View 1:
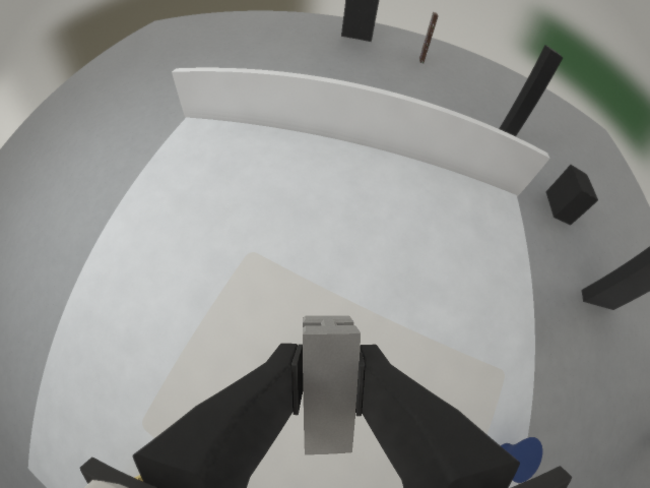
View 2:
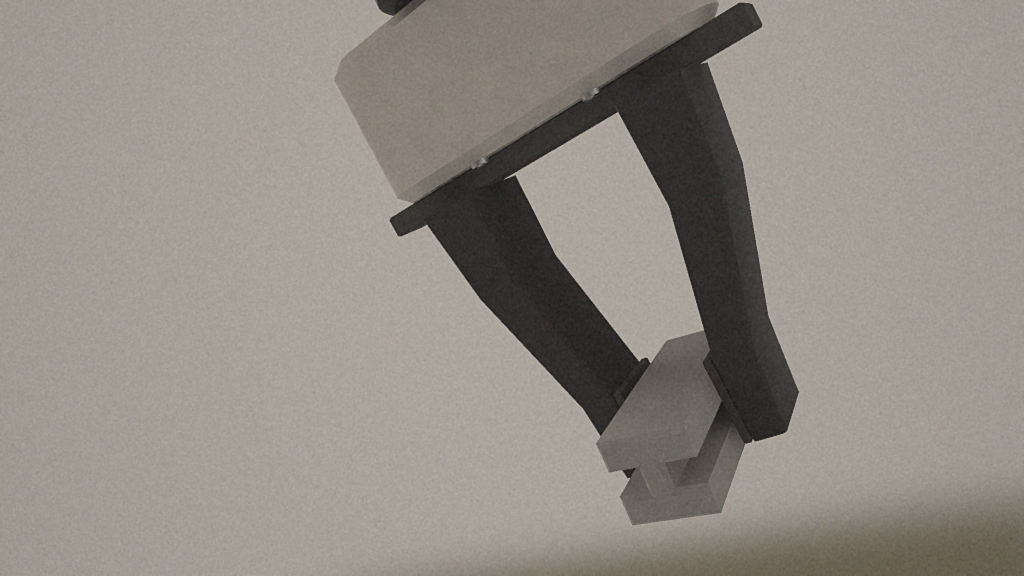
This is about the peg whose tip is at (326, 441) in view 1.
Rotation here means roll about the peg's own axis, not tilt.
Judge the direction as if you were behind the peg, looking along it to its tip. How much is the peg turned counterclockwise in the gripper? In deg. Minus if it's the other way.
6

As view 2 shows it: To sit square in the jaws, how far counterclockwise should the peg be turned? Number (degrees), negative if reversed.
6

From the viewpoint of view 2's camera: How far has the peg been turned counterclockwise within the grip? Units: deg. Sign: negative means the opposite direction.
-6
